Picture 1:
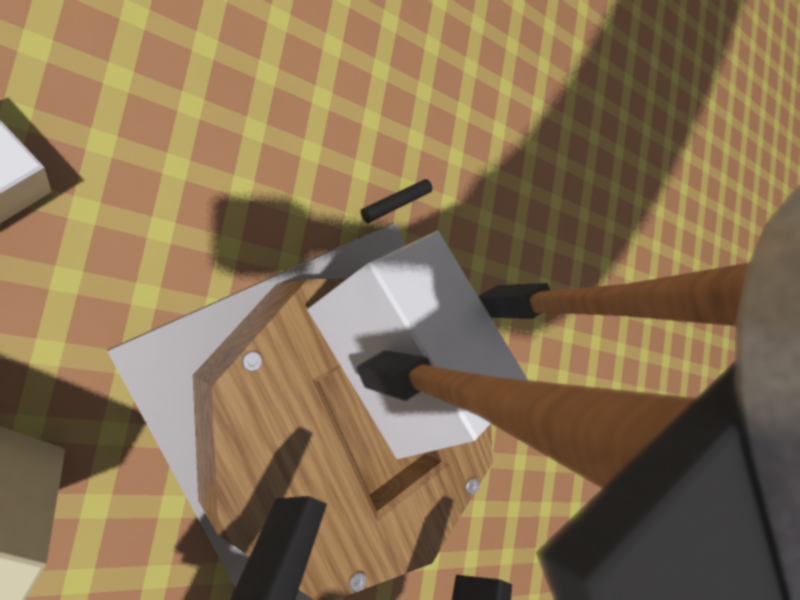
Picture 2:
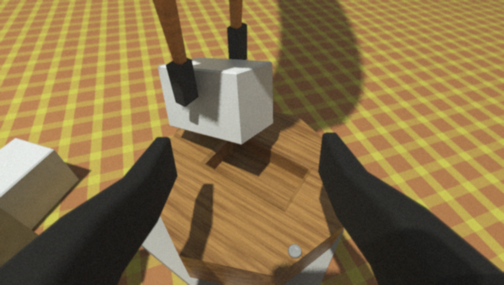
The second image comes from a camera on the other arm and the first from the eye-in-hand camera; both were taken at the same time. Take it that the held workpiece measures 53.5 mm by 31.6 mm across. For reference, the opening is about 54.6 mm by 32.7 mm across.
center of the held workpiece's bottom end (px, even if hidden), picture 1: (383, 361)
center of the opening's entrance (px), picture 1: (386, 425)
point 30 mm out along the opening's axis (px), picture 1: (433, 443)
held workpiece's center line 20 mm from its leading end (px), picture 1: (421, 343)
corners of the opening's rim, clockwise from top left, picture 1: (319, 382), (393, 338), (445, 462), (379, 513)
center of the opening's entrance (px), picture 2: (257, 164)
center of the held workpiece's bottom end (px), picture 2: (220, 125)
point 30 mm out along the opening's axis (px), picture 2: (259, 129)
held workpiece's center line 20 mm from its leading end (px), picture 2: (217, 92)
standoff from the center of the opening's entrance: 16.9 mm
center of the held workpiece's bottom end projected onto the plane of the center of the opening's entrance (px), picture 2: (222, 144)
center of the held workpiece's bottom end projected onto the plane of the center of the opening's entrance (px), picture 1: (360, 357)
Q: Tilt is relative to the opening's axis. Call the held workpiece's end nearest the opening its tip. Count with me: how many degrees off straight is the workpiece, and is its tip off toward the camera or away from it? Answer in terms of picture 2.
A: 21 degrees, toward the camera.
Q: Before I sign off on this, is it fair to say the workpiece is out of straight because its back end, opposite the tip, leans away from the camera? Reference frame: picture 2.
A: Yes
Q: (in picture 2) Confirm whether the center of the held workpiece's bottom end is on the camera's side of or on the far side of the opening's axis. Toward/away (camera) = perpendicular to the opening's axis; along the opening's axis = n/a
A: far side
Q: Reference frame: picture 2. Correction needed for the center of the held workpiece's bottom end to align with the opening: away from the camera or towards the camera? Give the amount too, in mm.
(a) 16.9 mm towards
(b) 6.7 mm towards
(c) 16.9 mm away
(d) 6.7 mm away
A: a
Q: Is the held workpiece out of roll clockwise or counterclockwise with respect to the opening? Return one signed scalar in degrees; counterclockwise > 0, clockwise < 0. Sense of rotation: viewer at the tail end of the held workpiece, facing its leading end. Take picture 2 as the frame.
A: 0
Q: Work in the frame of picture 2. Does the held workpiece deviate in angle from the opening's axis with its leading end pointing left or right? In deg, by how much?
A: 3 degrees right
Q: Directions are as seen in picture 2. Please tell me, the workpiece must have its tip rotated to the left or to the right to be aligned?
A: To the left.
